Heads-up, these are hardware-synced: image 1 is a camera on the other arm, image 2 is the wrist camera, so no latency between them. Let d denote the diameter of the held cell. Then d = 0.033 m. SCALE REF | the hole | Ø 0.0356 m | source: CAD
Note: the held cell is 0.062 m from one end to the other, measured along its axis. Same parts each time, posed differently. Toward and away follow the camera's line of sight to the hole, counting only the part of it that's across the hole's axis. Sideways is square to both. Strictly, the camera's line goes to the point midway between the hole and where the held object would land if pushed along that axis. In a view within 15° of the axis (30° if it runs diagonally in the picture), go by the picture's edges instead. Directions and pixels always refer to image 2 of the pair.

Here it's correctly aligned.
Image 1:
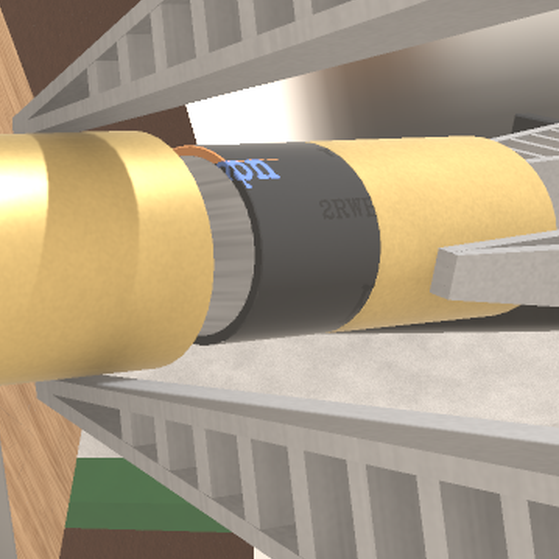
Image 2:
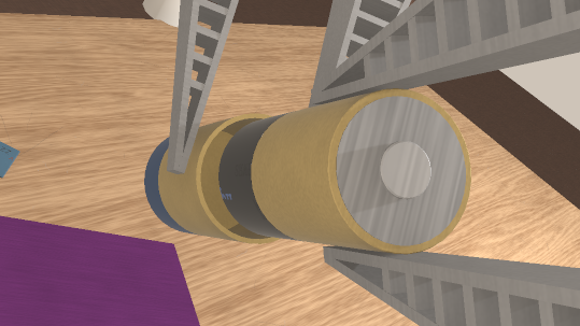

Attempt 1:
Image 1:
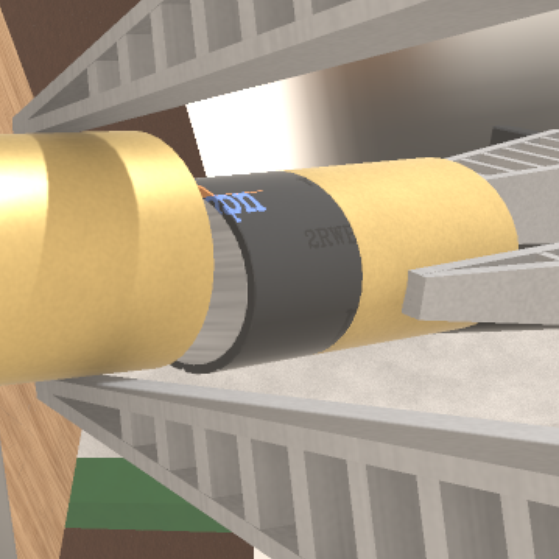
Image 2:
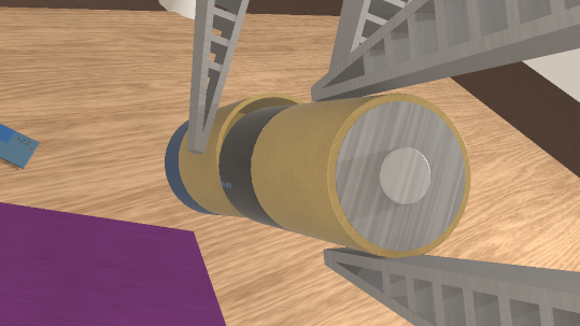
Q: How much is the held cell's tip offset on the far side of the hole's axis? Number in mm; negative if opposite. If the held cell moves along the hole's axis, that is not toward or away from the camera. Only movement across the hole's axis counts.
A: -6.8
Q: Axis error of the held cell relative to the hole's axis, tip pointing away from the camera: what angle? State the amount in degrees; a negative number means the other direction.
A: -1
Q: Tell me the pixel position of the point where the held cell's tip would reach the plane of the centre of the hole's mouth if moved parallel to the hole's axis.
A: (256, 166)
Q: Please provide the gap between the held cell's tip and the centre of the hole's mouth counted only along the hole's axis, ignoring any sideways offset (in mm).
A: 12.2 mm

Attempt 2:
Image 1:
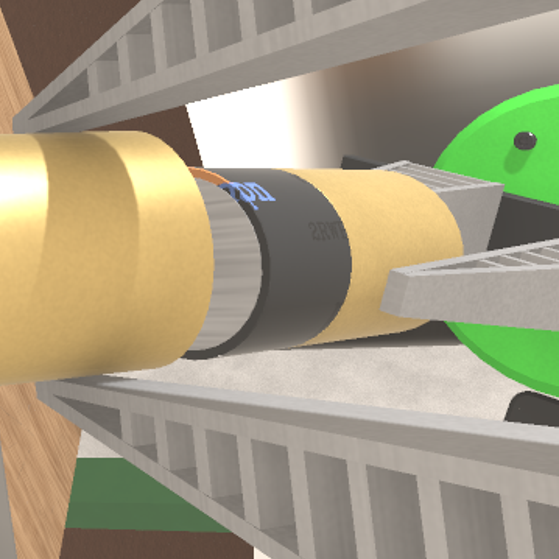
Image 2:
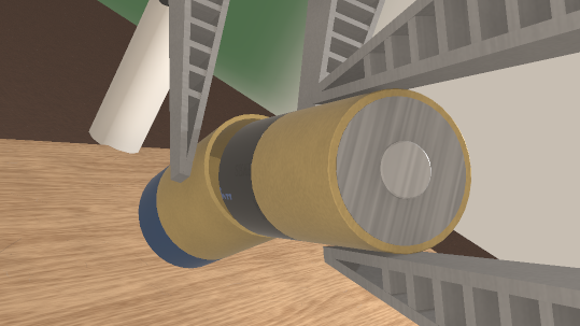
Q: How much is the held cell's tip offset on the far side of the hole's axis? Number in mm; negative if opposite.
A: -6.3
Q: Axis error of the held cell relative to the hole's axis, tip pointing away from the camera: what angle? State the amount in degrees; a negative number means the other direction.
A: 11
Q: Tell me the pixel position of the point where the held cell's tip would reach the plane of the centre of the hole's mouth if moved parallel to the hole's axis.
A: (250, 189)
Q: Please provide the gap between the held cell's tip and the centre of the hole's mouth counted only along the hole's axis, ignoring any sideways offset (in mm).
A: 13.7 mm
